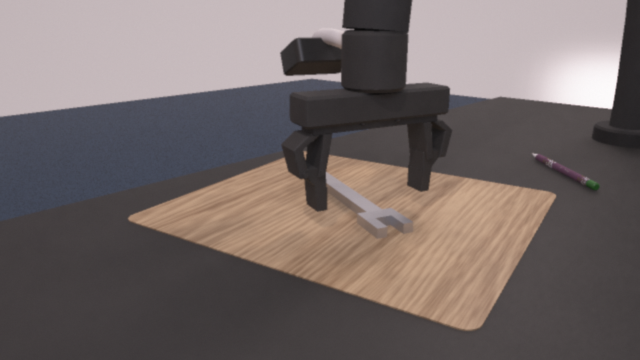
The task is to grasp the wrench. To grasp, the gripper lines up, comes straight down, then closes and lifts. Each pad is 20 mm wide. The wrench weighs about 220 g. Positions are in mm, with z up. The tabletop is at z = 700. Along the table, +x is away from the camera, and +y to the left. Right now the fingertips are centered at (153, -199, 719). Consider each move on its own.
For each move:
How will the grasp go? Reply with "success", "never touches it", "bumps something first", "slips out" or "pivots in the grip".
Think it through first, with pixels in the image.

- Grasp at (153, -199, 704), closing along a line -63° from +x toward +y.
Open fingertips: (321, 222) and (412, 204)
Their height above the table: 4 mm
Way in: clear.
The fingers overlap it by 5 mm from their tips.
Width at the pads: 33 mm
Once gripped, the pads press on it head-on.
Weight: about 220 g
Center of mass: (349, 197), 43 mm horizontally from the middle of where it's gripped
The pads can hold that.
Answer: success

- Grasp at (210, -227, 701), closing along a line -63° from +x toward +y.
Open fingertips: (351, 202) and (430, 187)
Their height above the table: 1 mm
Way in: a finger hits the wrench at (345, 191).
Answer: bumps something first

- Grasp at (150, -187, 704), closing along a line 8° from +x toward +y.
Open fingertips: (346, 195) and (368, 236)
Their height above the table: 4 mm
Way in: a finger hits the wrench at (338, 191).
Answer: bumps something first
